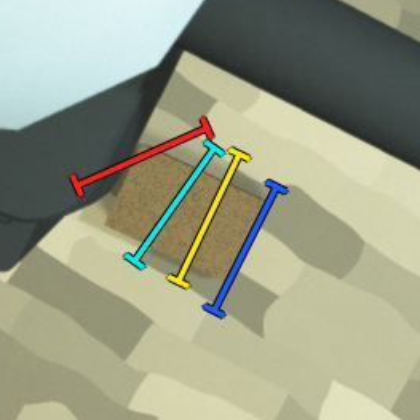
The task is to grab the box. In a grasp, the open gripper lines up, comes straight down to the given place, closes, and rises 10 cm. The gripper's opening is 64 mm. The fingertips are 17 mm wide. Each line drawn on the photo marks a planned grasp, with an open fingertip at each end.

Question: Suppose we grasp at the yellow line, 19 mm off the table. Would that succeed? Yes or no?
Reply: Yes
